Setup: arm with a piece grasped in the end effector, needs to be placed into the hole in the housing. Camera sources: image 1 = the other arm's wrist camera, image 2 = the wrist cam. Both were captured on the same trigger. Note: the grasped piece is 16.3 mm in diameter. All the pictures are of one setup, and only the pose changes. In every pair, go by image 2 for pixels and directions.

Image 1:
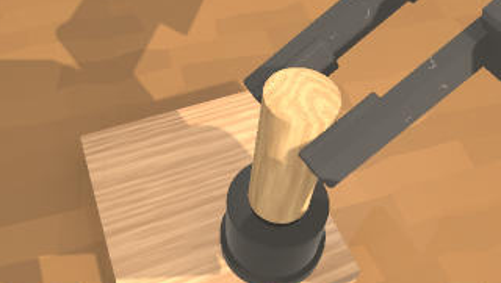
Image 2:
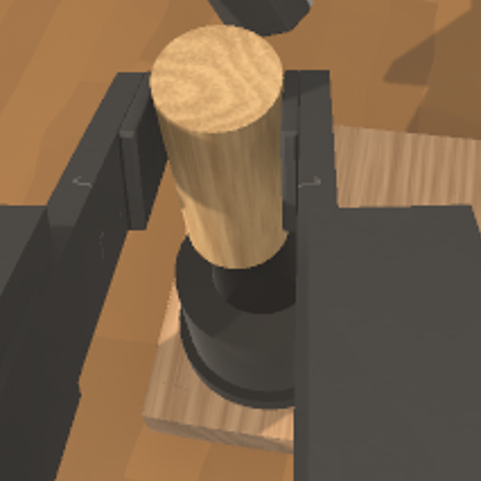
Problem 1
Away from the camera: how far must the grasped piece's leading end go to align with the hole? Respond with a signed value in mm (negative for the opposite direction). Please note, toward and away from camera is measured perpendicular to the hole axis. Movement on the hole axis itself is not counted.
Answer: -3
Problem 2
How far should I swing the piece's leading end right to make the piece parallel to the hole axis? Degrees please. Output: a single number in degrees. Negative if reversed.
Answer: 0
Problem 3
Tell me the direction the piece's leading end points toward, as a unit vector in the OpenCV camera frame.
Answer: [-0.01, 0.62, 0.78]
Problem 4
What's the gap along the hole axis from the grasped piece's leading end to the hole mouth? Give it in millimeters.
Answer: 10 mm

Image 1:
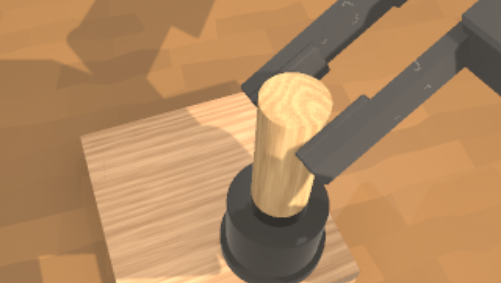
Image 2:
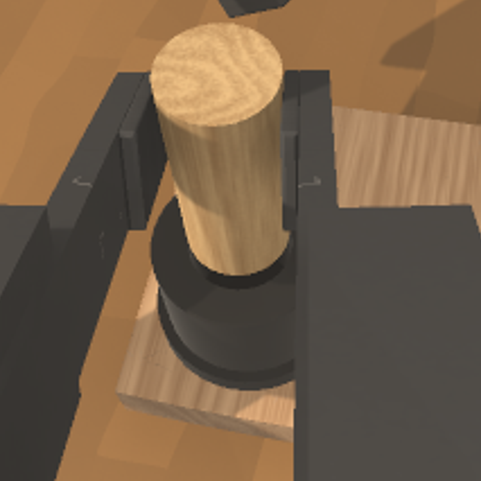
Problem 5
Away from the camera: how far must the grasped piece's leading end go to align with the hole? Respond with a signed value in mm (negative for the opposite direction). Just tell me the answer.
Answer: 0
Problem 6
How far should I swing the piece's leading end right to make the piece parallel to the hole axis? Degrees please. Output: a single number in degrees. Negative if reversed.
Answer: 0
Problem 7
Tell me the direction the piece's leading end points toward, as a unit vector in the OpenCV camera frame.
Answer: [-0.01, 0.66, 0.75]
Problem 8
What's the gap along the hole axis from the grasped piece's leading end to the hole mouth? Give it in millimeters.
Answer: 5 mm
